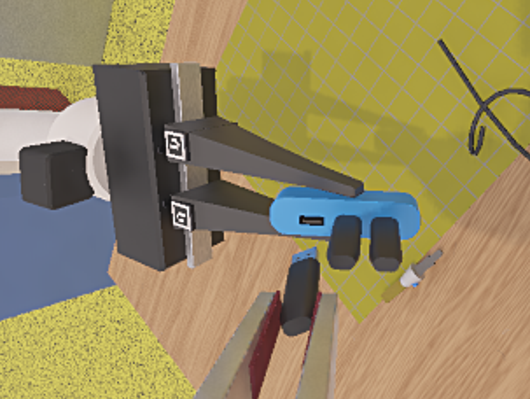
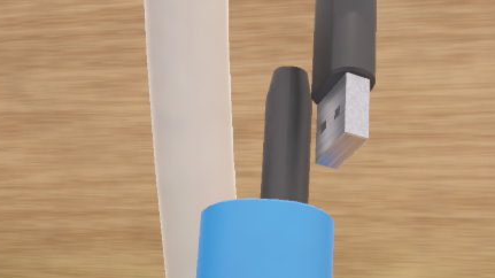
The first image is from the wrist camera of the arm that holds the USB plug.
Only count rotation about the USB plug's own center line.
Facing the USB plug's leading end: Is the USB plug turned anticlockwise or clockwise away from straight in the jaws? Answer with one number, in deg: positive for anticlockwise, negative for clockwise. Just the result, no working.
-21

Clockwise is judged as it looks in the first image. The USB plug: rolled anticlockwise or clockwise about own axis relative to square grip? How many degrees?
21 degrees anticlockwise
